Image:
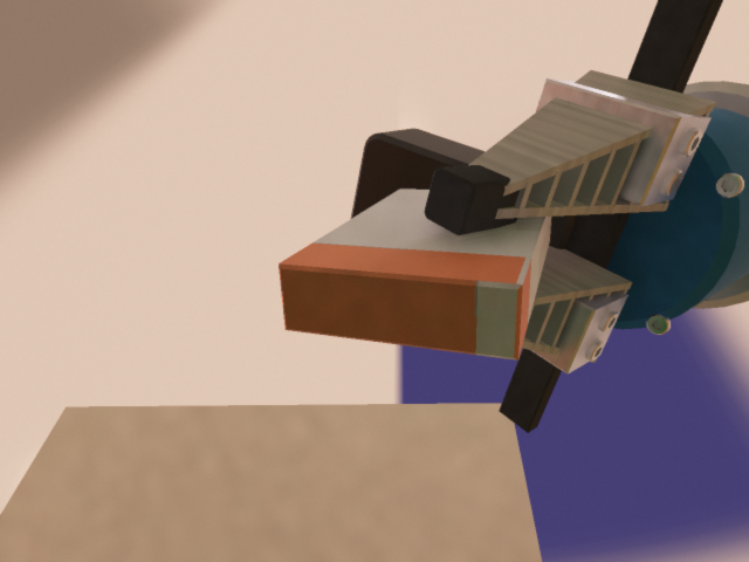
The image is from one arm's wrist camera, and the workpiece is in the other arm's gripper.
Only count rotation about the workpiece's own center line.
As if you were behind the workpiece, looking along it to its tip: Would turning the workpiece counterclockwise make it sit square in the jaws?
Yes

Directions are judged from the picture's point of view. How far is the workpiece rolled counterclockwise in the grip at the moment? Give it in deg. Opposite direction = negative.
15
